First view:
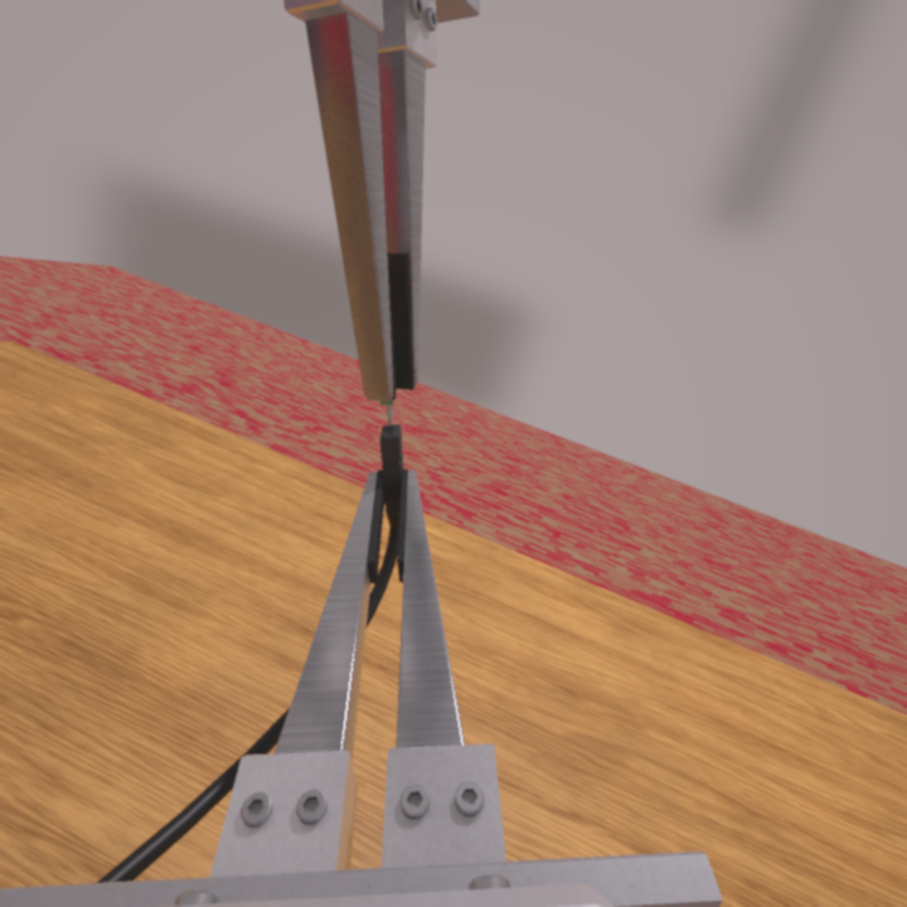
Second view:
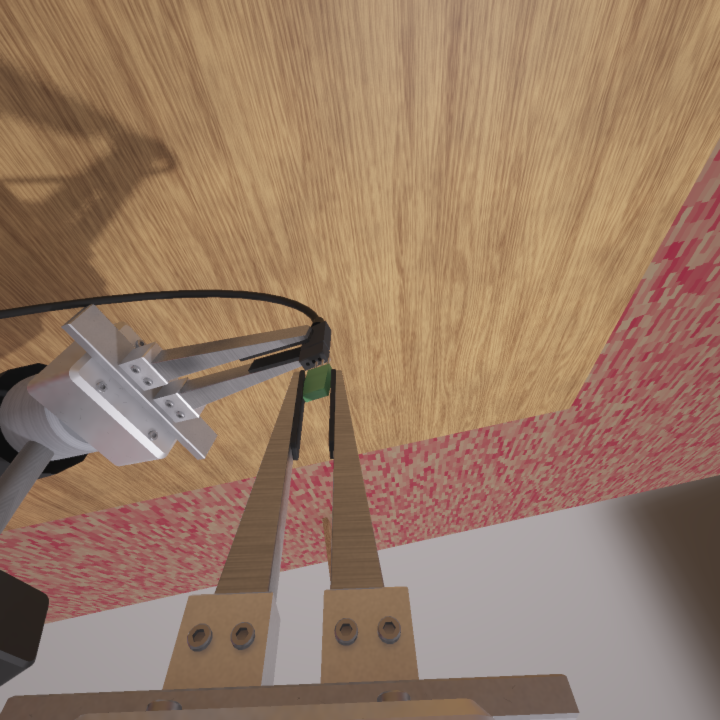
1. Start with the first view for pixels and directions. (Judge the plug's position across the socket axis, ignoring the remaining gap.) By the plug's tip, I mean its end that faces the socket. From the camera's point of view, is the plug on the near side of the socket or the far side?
The far side.
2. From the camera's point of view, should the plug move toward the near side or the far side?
Toward the near side.
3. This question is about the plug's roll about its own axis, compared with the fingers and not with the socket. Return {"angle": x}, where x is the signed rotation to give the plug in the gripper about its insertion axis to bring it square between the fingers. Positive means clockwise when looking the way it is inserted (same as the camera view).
{"angle": 23}
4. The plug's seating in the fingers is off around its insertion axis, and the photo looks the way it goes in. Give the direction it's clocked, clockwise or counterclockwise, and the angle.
counterclockwise, 23°
